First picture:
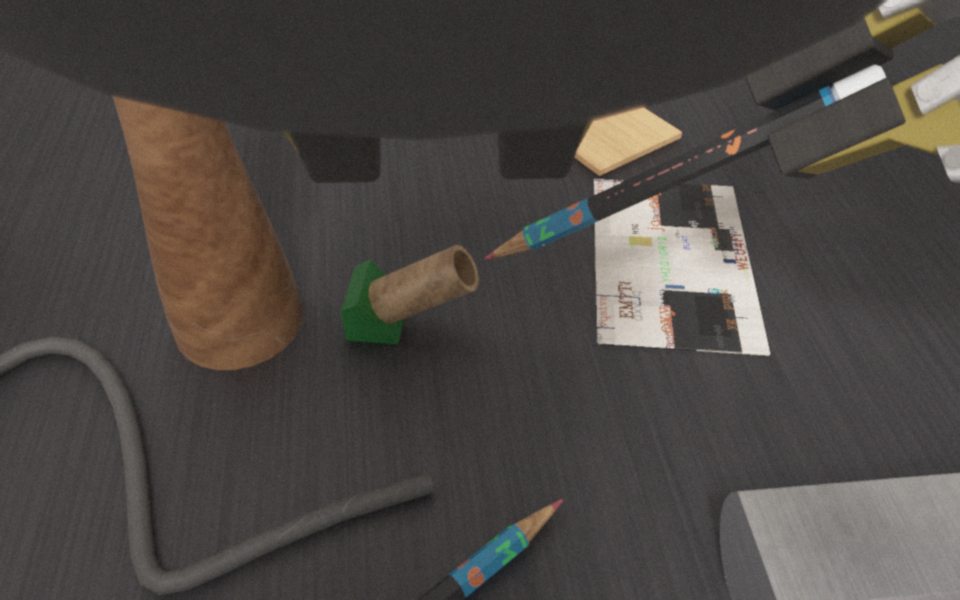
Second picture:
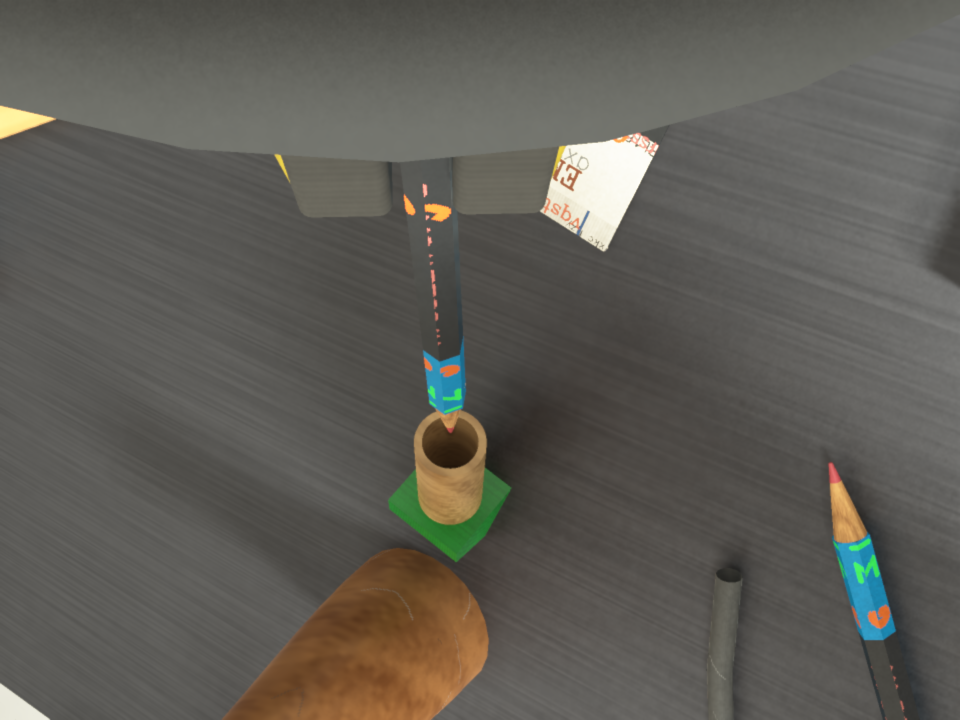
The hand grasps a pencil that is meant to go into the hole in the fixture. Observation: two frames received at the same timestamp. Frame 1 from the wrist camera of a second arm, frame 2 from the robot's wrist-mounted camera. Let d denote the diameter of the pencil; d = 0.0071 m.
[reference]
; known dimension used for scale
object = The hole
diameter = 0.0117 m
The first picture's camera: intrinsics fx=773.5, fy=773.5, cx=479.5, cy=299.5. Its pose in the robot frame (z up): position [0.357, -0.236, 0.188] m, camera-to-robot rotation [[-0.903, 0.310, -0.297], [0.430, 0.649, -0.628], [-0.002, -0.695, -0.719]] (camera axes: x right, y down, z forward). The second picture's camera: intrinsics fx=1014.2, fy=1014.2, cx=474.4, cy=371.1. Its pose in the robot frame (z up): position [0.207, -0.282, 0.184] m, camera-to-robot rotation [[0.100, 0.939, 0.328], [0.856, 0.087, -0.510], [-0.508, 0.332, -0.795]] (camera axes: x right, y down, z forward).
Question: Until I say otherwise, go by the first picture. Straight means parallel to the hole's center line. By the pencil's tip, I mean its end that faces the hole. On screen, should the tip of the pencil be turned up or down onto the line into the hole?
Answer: up
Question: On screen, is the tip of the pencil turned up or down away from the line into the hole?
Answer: down
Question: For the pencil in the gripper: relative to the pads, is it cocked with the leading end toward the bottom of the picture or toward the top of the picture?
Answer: down
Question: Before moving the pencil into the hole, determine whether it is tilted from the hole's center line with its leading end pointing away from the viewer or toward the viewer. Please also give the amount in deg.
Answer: toward, 1.4°
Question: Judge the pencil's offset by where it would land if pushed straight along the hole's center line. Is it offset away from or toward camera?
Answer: Toward
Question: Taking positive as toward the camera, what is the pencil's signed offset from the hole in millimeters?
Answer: +1.0 mm
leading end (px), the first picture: (485, 258)
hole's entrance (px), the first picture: (464, 268)
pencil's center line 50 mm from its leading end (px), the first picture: (639, 188)
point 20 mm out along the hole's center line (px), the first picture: (520, 244)
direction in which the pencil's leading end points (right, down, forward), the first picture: [-0.82, 0.35, 0.44]
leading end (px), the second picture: (450, 431)
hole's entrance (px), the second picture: (450, 442)
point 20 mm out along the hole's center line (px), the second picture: (450, 401)
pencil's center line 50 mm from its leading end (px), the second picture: (439, 299)
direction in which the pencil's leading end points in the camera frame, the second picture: [0.01, 0.46, 0.89]
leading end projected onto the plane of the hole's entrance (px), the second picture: (450, 446)
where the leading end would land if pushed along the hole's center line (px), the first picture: (463, 268)
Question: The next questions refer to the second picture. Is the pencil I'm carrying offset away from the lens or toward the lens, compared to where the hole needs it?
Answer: It's offset toward the lens.
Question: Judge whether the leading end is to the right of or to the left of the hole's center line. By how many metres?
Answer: right, 0.0001 m
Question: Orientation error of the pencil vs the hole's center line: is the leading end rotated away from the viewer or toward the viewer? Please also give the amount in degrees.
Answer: toward, 0.9°
